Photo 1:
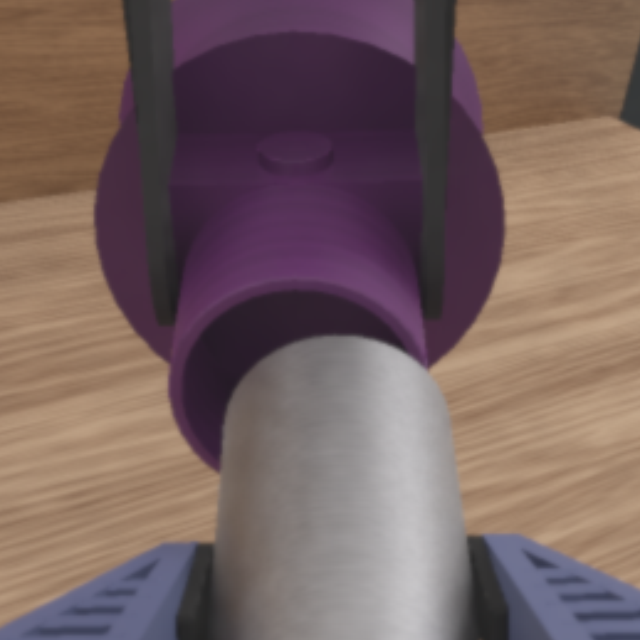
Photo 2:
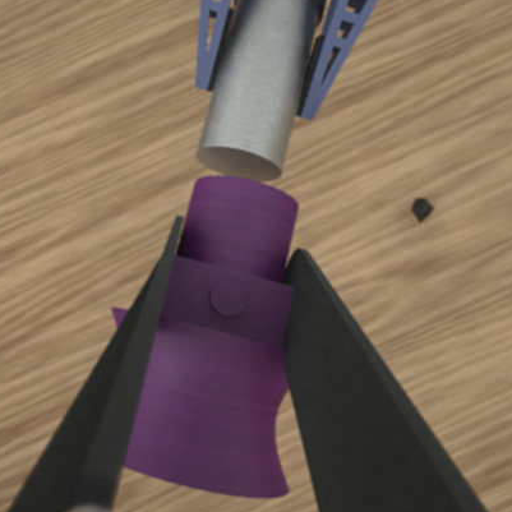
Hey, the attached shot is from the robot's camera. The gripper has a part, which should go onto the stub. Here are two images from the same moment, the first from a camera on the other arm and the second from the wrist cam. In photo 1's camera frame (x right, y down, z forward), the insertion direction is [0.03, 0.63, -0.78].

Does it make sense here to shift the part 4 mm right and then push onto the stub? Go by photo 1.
Yes. It's already straight, so go ahead.
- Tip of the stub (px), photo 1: (337, 434)
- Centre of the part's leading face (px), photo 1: (299, 394)
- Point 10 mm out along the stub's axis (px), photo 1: (336, 387)
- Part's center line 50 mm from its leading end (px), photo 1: (301, 208)
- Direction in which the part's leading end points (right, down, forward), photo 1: [0.03, 0.63, -0.78]
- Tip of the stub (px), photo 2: (238, 165)
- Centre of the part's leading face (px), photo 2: (246, 195)
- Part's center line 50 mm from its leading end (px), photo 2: (204, 366)
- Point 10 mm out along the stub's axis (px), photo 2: (230, 196)
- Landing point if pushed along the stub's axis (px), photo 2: (253, 169)
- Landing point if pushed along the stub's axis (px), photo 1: (298, 434)
